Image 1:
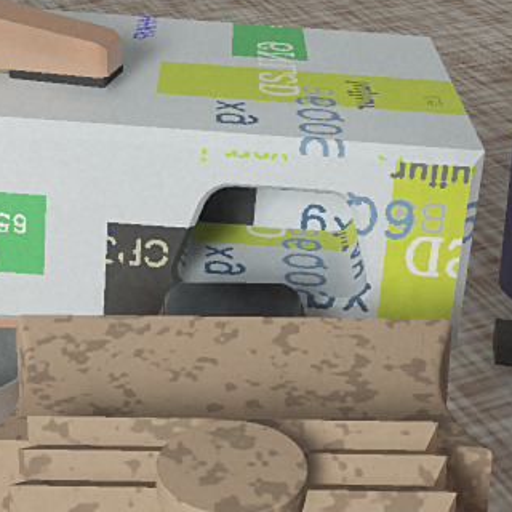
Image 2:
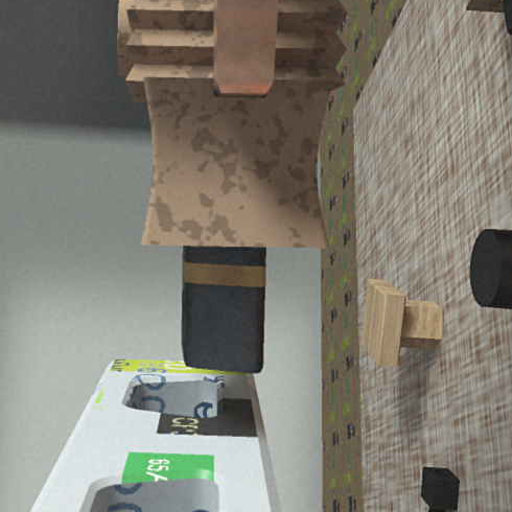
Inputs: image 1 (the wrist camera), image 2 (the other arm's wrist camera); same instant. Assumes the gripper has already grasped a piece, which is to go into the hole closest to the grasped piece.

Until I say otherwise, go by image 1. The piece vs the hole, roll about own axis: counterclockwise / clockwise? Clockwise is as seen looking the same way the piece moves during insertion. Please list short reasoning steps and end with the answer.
Across its tip, its midline runs from (150, 322) to (315, 324)
Matched to the hole, that would run from (150, 317) to (315, 329)
So it's rolled about 4° counterclockwise
Final answer: Counterclockwise

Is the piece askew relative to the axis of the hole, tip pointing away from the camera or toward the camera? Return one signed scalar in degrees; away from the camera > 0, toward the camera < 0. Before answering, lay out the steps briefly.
If it were straight, the piece would be seen about 30° from end-on
It's seen about 30° from end-on
Its back end leans 30 - 30 = 0°
Final answer: 0

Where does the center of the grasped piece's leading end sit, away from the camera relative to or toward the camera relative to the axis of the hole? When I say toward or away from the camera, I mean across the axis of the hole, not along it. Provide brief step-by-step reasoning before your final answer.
Image 1: tip at (232, 323), hole at (275, 244)
Image 2: tip at (219, 357), hole at (173, 393)
Let g be the gap along the axis, d the offset away from image 1's camera, and s the offset to the right in image 1
s ≈ -6.8 mm
In image 1 it looks 11.3 mm out along the axis: 0.45 g + 0.89 d + 0.03 s = 11.3
In image 2 it looks 7.1 mm out along the axis: 0.96 g + 0.02 d + 0.26 s = 7.1
Solving: g = 9.1 mm, d = 8.3 mm
Final answer: Away
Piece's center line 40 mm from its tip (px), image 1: (231, 495)
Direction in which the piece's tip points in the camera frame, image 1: [0.03, -0.31, 0.95]
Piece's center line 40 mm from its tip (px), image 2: (223, 152)
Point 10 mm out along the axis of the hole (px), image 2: (174, 344)
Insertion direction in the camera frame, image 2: [-0.02, 1.00, 0.05]
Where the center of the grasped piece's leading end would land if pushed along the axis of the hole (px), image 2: (218, 402)
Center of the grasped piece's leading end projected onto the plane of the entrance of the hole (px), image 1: (232, 293)

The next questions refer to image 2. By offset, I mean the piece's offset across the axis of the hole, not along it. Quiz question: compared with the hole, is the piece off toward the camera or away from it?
Toward it
